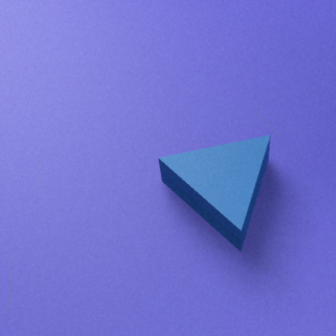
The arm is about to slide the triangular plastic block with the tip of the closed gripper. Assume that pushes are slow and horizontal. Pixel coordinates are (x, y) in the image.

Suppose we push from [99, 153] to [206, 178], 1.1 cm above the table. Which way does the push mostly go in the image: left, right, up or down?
right

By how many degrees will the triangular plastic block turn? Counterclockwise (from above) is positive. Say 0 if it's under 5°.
0
